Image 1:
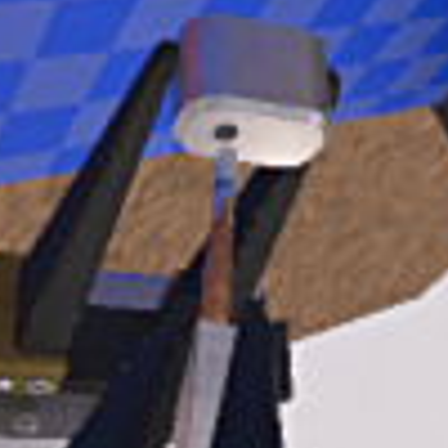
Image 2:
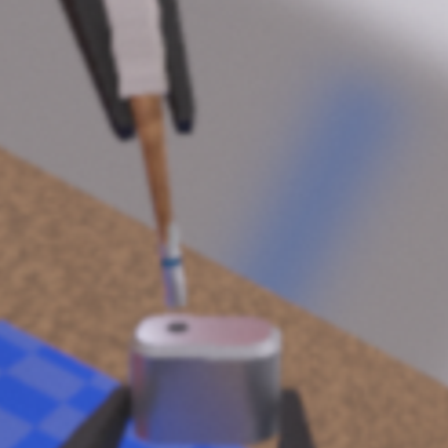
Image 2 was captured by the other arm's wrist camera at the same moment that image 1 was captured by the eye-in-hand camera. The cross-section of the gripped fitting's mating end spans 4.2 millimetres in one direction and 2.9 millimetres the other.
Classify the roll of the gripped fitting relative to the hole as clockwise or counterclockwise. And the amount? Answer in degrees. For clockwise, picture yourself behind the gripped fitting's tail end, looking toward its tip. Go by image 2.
Can't tell exactly from this view: probably between 54° clockwise and 8° counterclockwise. I'd look again from closer, or from another side.
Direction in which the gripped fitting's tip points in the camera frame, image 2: [0.10, 0.96, 0.25]
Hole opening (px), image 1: [225, 132]
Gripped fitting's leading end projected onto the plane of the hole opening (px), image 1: [225, 132]
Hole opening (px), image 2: [177, 327]
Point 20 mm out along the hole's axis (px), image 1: [230, 254]
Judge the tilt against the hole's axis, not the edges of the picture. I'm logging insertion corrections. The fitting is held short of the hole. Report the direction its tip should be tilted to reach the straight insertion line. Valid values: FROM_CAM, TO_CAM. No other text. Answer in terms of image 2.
FROM_CAM
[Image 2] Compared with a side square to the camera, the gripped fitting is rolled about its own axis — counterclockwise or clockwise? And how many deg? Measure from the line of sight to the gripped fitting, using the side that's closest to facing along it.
Hard to tell from this view: probably between 40° clockwise and 22° counterclockwise. A closer look or another angle would help.
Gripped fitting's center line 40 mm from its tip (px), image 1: [207, 401]
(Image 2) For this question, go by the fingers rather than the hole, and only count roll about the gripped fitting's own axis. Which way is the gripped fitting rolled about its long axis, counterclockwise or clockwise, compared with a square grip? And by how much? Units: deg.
Hard to tell from this view: somewhere between 75° clockwise and 13° clockwise. A closer look or another angle would help.
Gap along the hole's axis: 4 mm
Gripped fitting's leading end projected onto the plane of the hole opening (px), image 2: [177, 327]
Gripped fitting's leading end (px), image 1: [226, 154]
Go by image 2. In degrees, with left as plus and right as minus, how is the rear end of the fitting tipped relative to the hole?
+7°
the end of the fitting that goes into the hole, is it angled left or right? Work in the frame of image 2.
right
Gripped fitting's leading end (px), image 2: [176, 304]
